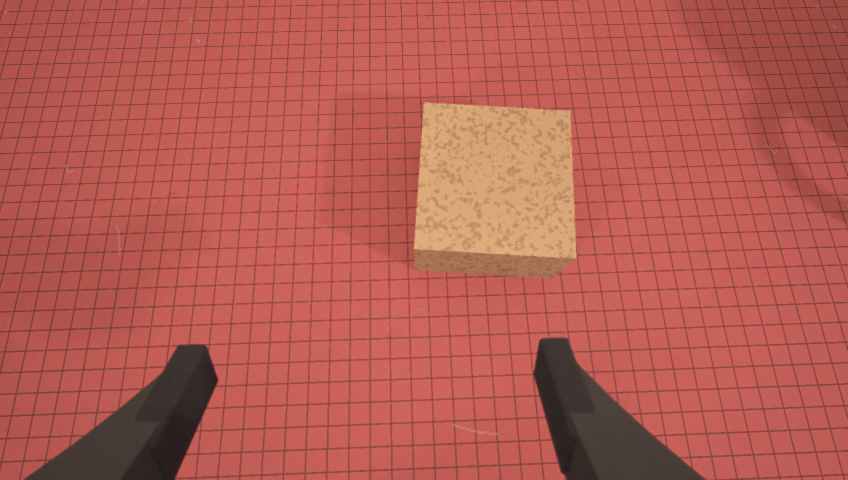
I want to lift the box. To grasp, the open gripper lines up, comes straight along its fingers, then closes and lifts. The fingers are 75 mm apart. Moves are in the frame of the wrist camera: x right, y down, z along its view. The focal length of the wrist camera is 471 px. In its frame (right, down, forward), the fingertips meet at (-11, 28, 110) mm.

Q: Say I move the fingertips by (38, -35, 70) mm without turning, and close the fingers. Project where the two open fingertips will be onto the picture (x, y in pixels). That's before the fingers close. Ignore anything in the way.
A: (395, 223) and (591, 220)

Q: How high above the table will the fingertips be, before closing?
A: 33 mm

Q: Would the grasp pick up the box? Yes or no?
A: Yes

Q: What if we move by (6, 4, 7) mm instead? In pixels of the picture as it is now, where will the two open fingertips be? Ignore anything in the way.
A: (250, 369) and (552, 363)

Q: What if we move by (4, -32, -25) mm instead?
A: (172, 221) and (590, 215)

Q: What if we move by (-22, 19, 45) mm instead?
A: (208, 384) and (437, 380)

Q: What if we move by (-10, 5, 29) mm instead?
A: (223, 353) and (477, 349)

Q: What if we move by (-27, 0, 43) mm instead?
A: (188, 327) and (420, 323)

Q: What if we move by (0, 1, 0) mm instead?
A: (213, 367) and (535, 361)

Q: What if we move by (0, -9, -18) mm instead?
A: (170, 338) and (558, 331)

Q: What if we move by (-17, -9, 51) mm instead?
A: (231, 298) and (452, 294)
